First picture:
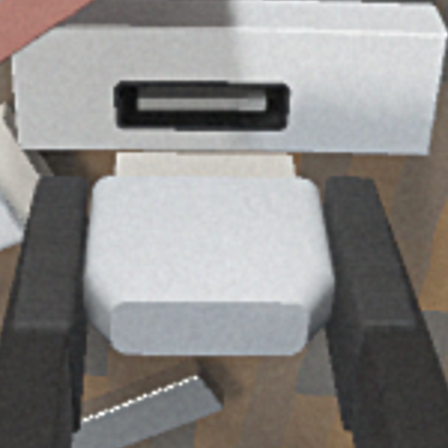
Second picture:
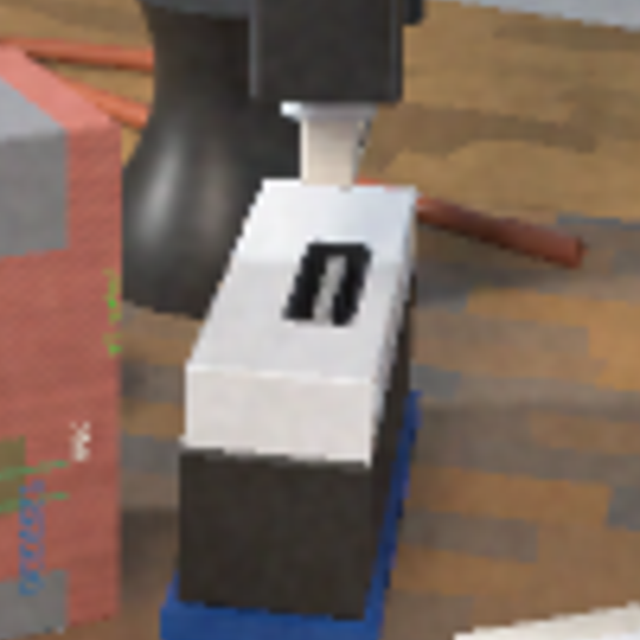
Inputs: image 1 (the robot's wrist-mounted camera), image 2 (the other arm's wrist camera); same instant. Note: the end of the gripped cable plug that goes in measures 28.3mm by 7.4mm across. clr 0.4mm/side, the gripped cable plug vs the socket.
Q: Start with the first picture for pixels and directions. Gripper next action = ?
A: It's lined up and straight, so guide it straight in.
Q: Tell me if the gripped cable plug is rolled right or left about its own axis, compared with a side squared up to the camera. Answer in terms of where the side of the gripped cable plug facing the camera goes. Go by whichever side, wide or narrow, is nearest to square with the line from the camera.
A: right
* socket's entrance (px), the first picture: [202, 106]
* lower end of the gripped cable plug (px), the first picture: [204, 171]
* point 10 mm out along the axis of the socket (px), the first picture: [203, 136]
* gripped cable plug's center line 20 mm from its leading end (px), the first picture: [206, 248]
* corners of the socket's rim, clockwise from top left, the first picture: [119, 85], [284, 87], [281, 126], [120, 124]
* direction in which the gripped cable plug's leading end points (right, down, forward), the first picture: [0.02, -0.61, 0.79]
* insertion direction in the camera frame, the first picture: [0.02, -0.62, 0.78]
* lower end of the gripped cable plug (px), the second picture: [337, 153]
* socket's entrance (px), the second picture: [329, 281]
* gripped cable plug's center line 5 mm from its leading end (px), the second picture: [338, 120]
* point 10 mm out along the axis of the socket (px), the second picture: [332, 218]
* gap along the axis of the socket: 0.020 m
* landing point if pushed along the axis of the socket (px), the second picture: [331, 281]
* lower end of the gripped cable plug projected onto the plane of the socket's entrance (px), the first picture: [201, 107]
